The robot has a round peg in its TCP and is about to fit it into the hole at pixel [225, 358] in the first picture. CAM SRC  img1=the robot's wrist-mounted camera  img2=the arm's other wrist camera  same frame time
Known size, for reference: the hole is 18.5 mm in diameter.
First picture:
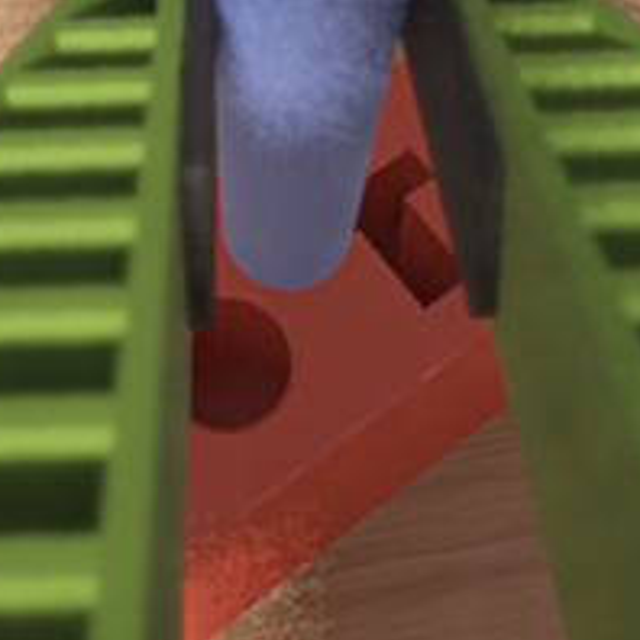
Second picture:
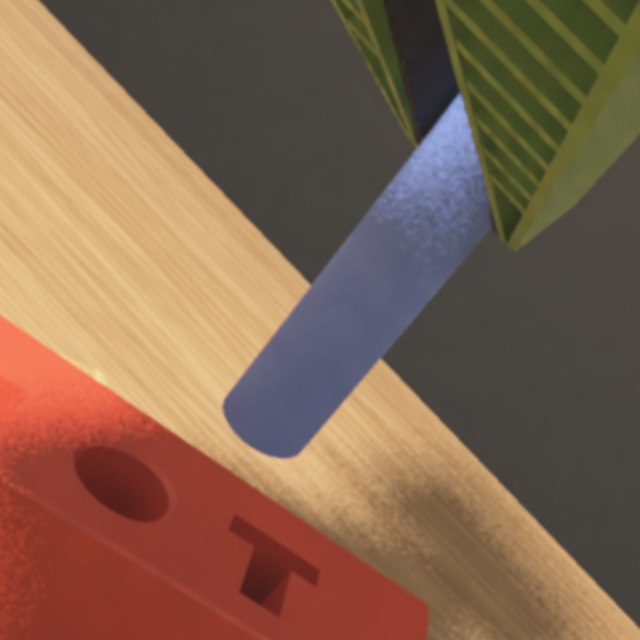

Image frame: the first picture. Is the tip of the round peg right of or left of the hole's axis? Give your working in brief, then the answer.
Bottom at (287, 223), hole at (225, 358)
Gap along the axis ≈ 24.5 mm
Pushed straight in, it lands at (286, 298)
Its miss has a component of 63.3 px right
Scale that way ≈ 7.03 px/mm
Offset = 63.3 / 7.03 = 9.0 mm
=> right
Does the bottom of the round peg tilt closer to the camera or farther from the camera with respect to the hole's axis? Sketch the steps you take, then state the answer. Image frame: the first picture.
Bottom at (287, 223)
50 mm back along its center line: (301, 69)
If it were straight, that would be at (288, 5)
The difference has a component of 60.6 px closer to the camera
At about 8.44 px/mm, that's 60.6 / 8.44 = 7.2 mm
Its upper end leans asin(7.2 / 50) = 8° that way, so its bottom points farther from the camera
=> farther
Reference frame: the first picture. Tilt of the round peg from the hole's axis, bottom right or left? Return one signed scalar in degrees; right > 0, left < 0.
-1
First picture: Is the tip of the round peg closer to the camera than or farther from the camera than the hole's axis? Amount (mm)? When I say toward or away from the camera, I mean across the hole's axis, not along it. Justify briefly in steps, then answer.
The first picture: bottom at (287, 223), hole at (225, 358)
The second picture: bottom at (264, 423), hole at (126, 480)
Let g be the gap along the axis, d the offset away from the first picture's camera, and s the offset to the right in the first picture
s ≈ 9.0 mm
In the first picture it looks 15.7 mm out along the axis: 0.34 g + 0.94 d - 0.06 s = 15.7
In the second picture it looks 22.2 mm out along the axis: 0.83 g + 0.49 d - 0.26 s = 22.2
Solving: g = 24.6 mm, d = 8.4 mm
=> 8.4 mm farther
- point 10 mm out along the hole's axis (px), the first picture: (223, 331)
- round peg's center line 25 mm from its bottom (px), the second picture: (340, 329)
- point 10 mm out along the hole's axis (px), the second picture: (158, 443)
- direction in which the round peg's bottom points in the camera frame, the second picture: [-0.64, 0.65, 0.40]
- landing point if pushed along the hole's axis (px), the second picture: (186, 510)
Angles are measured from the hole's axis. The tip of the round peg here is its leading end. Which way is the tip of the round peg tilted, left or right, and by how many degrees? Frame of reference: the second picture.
Right, 3 degrees
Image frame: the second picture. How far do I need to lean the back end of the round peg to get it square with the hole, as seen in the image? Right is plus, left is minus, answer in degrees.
3°
